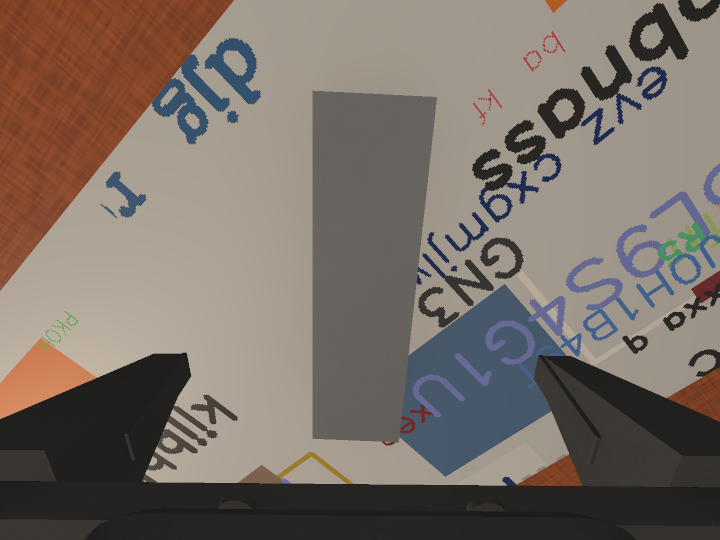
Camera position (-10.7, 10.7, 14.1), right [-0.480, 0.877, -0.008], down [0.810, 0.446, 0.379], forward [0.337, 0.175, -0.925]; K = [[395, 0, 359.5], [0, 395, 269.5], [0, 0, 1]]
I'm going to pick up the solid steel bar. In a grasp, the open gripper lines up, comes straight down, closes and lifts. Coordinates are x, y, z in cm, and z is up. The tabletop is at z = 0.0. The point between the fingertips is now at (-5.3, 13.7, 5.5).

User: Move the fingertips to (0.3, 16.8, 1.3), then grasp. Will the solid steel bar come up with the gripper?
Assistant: No

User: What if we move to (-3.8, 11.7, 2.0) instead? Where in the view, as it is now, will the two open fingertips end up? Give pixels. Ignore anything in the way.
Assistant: (162, 311) and (423, 313)

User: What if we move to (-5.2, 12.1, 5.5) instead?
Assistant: (129, 340) and (483, 342)
